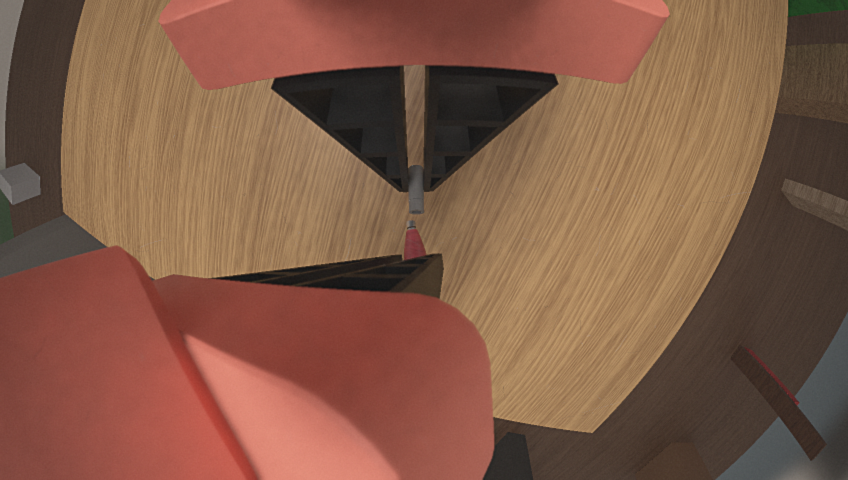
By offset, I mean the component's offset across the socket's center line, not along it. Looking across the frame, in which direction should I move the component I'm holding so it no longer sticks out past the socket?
To the right.
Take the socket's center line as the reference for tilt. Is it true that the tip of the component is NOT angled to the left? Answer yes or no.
no
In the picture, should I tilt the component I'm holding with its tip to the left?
No
